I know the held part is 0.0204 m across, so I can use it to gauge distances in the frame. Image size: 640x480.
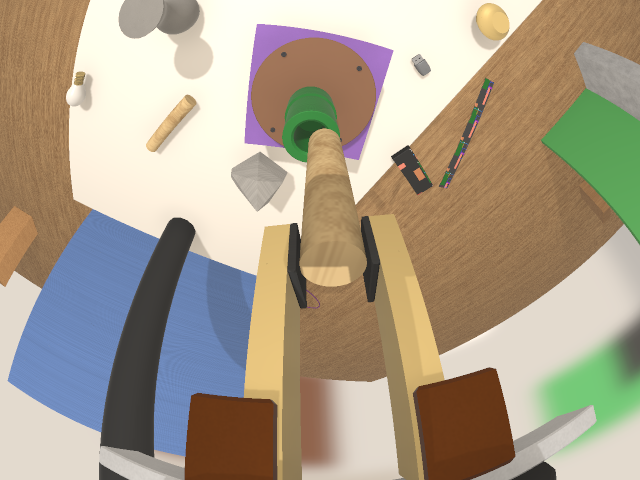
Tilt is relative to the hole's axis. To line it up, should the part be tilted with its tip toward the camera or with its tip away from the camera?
Tilt it 4° with its tip toward the camera.

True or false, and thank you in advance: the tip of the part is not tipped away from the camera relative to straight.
False

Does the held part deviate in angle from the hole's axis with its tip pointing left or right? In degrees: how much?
Right, 1°

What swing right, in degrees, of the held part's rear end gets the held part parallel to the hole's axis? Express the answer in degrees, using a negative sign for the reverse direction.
1

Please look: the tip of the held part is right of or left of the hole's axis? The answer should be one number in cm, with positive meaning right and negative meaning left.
0.8

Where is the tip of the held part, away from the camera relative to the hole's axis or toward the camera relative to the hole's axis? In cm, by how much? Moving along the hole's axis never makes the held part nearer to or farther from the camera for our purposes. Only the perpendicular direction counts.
Away, 0.2 cm

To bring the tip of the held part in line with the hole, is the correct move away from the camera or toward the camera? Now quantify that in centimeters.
Toward, 0.2 cm
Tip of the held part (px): (324, 143)
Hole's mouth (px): (311, 138)
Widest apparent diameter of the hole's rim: 35 px
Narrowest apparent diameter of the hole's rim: 32 px
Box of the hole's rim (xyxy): [293, 121, 328, 153]
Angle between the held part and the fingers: 4°
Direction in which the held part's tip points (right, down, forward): [-0.01, -0.67, 0.74]
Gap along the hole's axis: 0.5 cm
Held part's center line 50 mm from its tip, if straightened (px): (330, 186)
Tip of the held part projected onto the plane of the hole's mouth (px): (324, 140)
